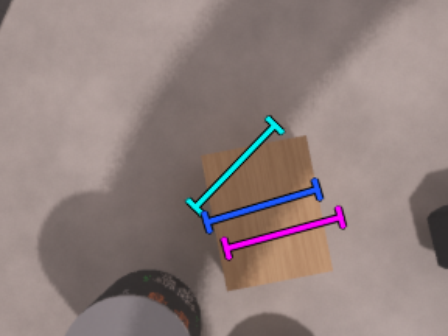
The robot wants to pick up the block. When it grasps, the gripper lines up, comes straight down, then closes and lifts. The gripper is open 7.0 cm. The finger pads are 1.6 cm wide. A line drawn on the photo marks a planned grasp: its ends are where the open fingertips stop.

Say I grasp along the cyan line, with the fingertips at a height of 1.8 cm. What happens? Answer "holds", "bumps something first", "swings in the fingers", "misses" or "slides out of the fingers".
slides out of the fingers
